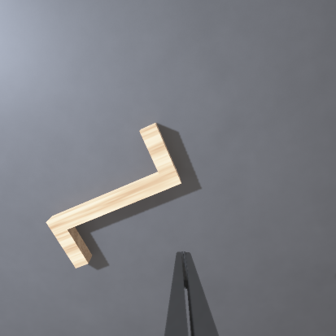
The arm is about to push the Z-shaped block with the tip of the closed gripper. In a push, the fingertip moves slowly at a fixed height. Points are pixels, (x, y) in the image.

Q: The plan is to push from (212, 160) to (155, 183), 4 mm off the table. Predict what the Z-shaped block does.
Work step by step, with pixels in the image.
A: In the image, it goes mostly left.
The center of mass is at (113, 200).
The push's line passes through the center of mass.
Pushing left, through the center of mass, slides it with almost no turn.
Answer: It slides along with almost no turn.
